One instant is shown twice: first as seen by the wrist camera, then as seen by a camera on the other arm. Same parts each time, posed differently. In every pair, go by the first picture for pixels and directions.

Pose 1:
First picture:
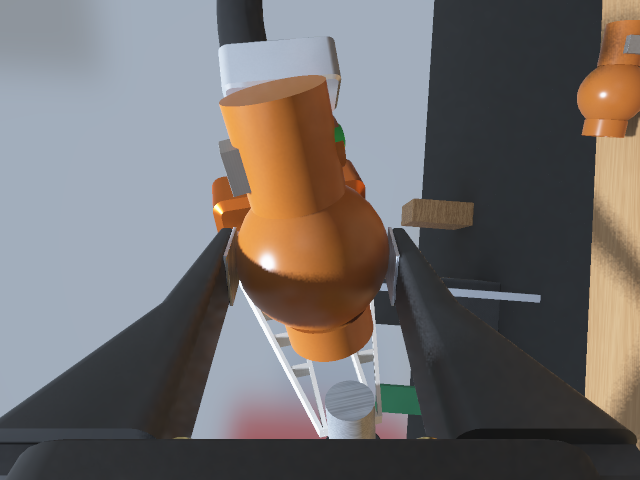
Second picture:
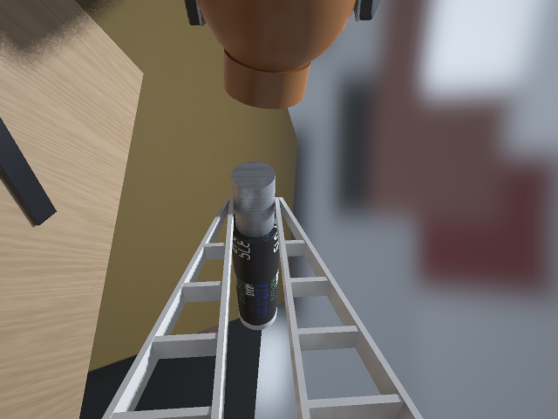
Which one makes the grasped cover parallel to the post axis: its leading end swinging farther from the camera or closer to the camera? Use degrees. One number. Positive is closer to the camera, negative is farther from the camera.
-1
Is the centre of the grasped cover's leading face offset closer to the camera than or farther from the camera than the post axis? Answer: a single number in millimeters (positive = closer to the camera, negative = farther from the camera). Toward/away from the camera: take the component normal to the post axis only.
2
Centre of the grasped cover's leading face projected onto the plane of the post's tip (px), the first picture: (338,405)
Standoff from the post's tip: 36 mm

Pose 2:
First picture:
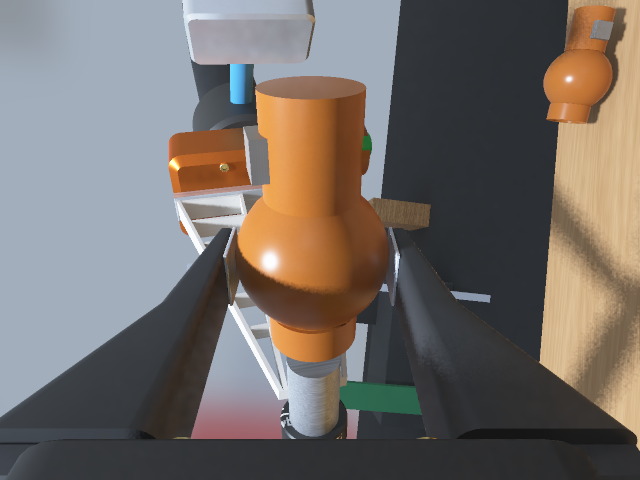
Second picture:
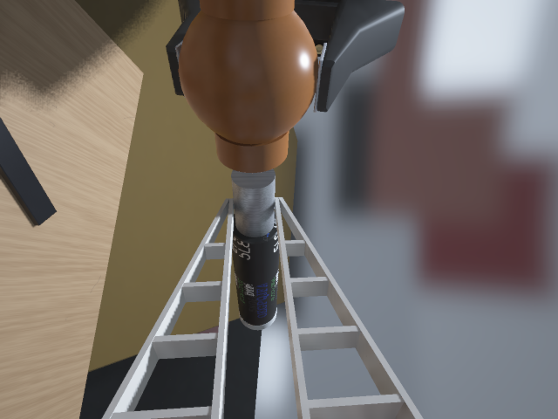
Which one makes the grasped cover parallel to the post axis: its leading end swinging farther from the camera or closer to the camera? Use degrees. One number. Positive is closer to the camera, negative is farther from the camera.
0
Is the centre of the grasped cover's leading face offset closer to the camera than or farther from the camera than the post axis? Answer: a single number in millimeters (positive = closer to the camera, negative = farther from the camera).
0
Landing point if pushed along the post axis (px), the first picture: (313,357)
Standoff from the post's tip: 11 mm

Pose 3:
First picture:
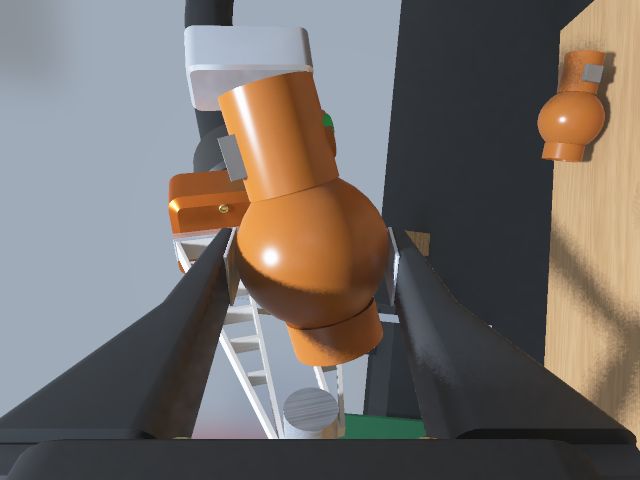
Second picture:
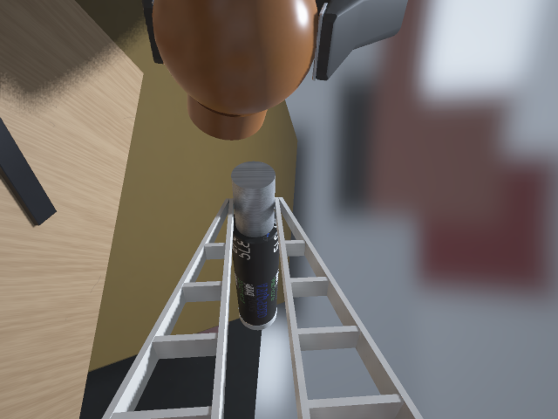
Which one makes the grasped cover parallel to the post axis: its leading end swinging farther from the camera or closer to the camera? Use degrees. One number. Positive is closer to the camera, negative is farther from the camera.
-15
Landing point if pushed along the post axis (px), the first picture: (337,408)
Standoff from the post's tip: 28 mm

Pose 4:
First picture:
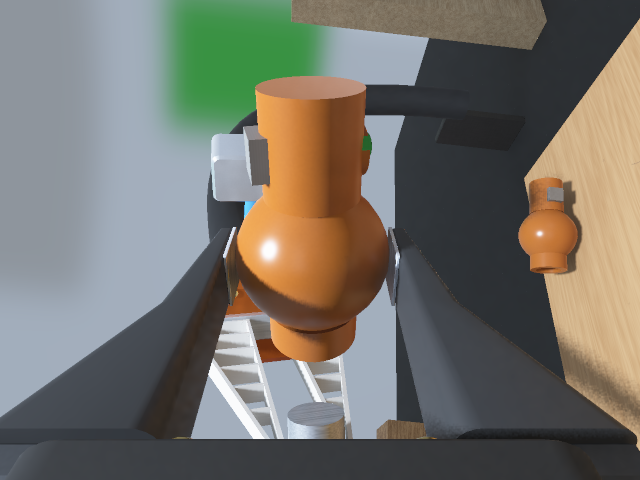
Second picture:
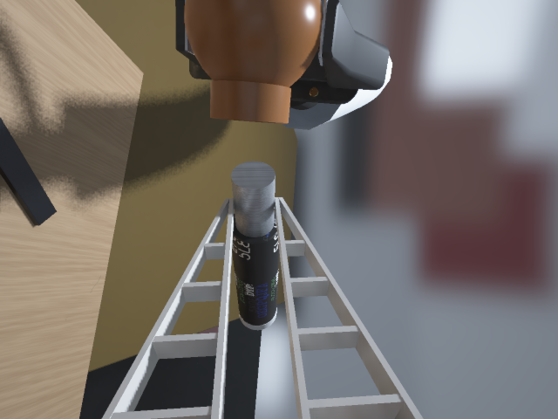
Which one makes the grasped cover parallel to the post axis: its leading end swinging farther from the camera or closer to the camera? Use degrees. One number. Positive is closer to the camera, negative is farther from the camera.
29
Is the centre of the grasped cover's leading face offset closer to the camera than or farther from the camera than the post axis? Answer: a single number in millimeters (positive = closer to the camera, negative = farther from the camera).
-2
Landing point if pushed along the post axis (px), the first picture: (316,410)
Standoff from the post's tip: 26 mm
